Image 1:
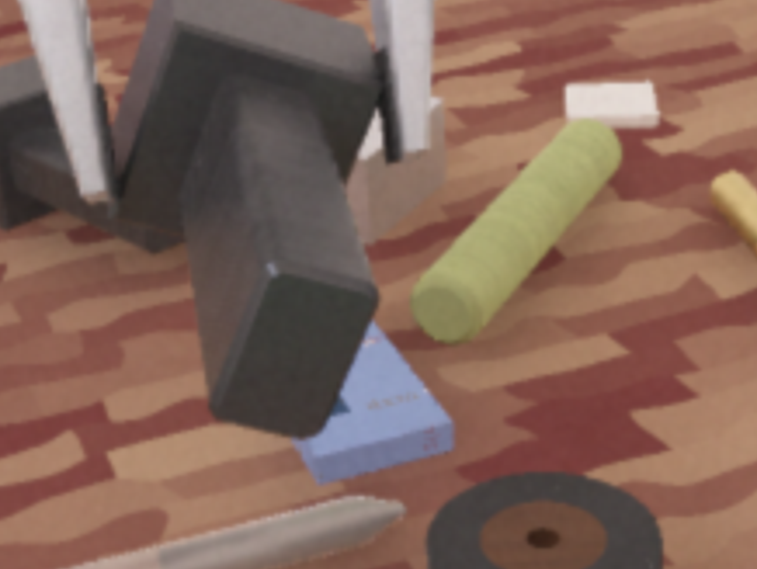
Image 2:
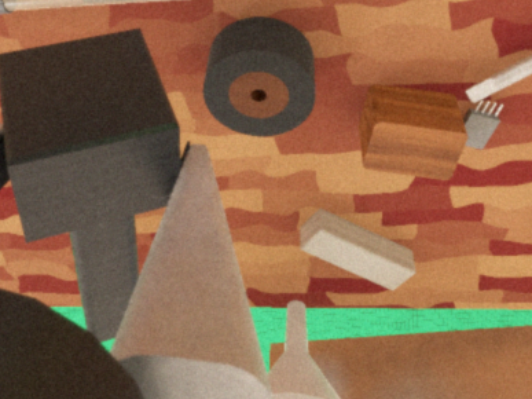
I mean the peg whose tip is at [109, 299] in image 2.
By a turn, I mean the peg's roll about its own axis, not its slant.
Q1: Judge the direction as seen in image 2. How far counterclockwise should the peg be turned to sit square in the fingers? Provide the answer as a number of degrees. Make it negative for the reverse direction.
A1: -25
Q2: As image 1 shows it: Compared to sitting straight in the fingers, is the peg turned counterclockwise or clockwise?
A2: clockwise
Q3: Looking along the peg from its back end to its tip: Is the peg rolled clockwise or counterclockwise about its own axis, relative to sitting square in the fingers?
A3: counterclockwise
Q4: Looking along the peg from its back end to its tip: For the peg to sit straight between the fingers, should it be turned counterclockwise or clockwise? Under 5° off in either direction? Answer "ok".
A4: clockwise
